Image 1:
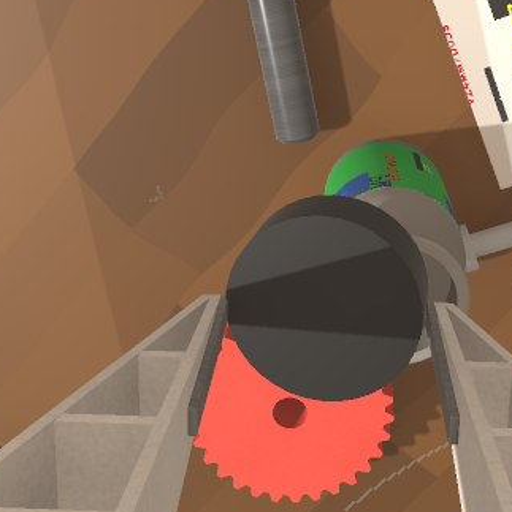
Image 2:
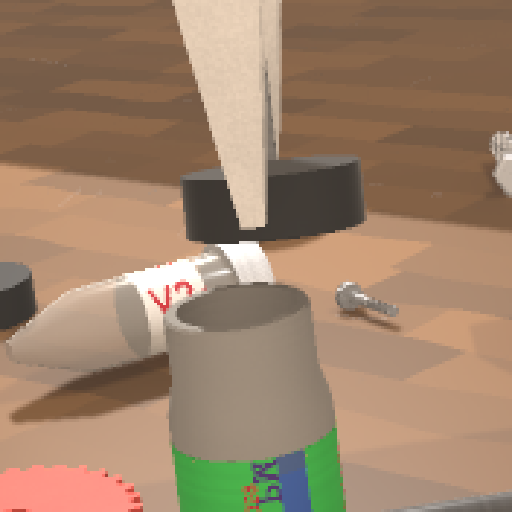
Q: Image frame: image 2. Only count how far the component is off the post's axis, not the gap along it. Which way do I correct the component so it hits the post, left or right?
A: left

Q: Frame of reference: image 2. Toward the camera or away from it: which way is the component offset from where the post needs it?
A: Away

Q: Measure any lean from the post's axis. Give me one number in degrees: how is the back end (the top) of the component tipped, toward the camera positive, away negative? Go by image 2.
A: -9.8°

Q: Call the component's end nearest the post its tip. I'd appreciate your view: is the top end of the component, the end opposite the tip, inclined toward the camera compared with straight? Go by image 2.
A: No
